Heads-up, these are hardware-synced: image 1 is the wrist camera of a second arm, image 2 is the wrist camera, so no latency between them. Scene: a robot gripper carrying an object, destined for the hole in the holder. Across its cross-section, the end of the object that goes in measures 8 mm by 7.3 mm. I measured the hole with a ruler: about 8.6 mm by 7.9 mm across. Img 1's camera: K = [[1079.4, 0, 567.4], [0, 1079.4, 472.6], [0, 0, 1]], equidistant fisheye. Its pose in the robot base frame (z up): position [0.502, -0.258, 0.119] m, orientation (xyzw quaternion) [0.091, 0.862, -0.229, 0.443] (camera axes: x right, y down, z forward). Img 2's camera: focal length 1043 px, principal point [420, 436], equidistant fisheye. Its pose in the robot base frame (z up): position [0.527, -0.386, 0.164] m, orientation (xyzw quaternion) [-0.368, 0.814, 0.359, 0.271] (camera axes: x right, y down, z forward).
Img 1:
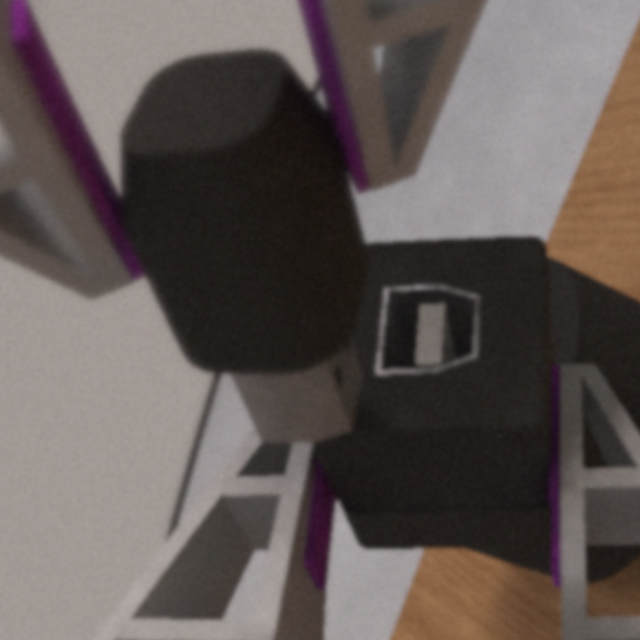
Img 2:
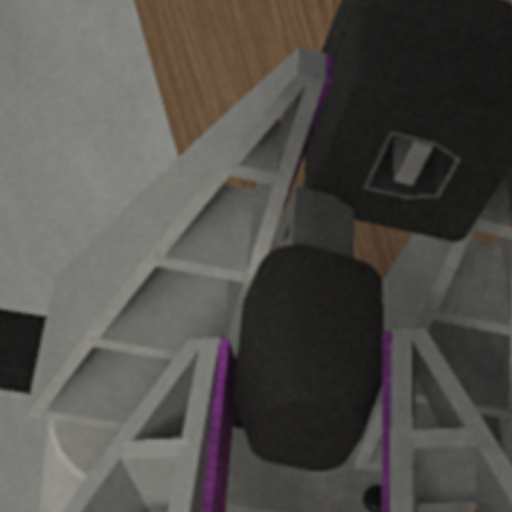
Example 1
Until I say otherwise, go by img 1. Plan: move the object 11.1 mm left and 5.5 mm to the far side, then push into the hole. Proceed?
No. That move goes the wrong way. Tilt the object's tail end 6 degrees to the near side, pivoting on its leading end. Turn it 4 degrees counterclockwise, as seen from its tail end. Shift the object 11.1 mm right and 5.5 mm to the far side. Then push it straight in.
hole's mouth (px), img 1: [428, 328]
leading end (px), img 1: [314, 404]
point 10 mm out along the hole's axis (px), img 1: [412, 253]
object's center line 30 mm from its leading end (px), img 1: [207, 109]
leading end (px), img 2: [315, 217]
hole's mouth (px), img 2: [413, 169]
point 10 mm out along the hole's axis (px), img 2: [415, 236]
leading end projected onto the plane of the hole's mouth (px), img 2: [315, 203]
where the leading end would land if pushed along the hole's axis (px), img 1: [320, 418]
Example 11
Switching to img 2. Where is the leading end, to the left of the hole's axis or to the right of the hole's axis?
left
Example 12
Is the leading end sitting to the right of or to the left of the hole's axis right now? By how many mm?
left, 10.9 mm
